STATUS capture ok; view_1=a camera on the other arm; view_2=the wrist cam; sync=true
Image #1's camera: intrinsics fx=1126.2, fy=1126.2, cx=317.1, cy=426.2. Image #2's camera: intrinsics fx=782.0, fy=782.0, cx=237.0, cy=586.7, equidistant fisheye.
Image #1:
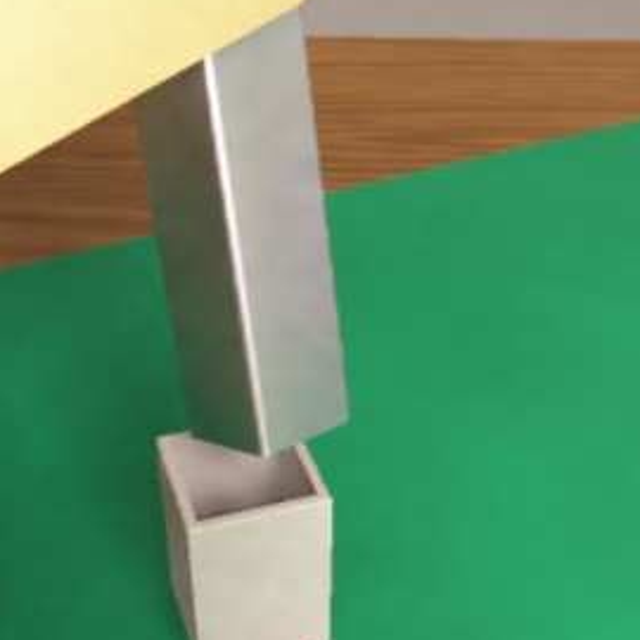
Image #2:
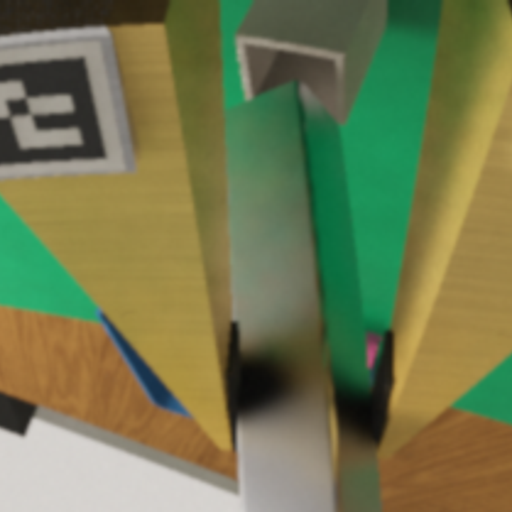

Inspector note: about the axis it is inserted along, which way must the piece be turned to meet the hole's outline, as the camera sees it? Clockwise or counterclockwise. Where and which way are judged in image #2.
clockwise

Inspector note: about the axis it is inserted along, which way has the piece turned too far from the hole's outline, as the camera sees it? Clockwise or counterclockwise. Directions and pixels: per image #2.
counterclockwise

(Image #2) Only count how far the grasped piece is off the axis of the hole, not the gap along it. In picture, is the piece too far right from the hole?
Yes

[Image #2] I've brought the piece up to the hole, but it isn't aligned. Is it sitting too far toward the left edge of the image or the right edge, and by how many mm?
The right edge, 2 mm

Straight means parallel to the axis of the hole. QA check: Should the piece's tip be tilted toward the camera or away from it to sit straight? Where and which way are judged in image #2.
The tip should be tilted 8.2° toward the camera.

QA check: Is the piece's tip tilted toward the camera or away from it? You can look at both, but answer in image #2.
The tip is tilted 8.2° away from the camera.

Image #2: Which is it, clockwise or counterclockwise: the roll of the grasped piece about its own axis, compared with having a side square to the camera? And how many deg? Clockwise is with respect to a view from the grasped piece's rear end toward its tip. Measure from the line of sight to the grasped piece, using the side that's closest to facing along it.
counterclockwise, 26.8 degrees

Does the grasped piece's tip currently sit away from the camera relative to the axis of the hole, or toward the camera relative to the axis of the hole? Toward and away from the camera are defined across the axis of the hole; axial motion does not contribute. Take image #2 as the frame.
away

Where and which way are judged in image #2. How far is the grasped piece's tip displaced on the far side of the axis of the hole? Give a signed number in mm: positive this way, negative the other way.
5

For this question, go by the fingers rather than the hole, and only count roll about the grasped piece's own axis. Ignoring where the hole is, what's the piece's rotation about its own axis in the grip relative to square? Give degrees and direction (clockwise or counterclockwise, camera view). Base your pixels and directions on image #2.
30.3° counterclockwise

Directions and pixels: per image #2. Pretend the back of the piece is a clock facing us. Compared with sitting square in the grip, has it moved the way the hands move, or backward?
It has moved backward, 30.3°.

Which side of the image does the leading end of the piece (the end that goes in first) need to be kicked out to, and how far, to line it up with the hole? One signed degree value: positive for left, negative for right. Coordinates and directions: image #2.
-20.9°

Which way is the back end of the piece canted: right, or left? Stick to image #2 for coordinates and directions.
It's canted right.

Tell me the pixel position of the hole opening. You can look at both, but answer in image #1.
(241, 467)

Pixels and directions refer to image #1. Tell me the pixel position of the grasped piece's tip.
(270, 427)

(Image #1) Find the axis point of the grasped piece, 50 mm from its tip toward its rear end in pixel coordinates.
(225, 121)

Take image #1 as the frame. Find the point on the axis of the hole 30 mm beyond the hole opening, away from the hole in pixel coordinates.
(234, 323)

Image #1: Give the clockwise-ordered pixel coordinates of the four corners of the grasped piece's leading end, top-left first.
(187, 436), (275, 400), (354, 418), (264, 458)

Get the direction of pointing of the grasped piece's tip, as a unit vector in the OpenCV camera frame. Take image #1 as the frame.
[0.12, 0.93, 0.33]

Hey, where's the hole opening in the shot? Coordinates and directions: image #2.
(292, 81)

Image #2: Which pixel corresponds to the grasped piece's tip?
(282, 119)

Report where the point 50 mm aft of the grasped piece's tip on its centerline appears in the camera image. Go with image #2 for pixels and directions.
(298, 306)

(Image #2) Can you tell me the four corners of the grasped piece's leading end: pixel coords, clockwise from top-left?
(220, 112), (299, 78), (341, 127), (267, 155)

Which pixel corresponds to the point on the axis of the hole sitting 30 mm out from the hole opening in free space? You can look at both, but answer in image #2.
(247, 179)

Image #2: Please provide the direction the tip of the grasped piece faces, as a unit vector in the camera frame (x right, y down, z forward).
[-0.04, -0.99, 0.13]

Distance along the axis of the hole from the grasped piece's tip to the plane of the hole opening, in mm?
8 mm

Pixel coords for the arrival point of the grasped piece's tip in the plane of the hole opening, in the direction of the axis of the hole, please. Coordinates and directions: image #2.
(292, 96)

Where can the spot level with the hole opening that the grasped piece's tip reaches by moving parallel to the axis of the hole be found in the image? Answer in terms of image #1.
(271, 461)
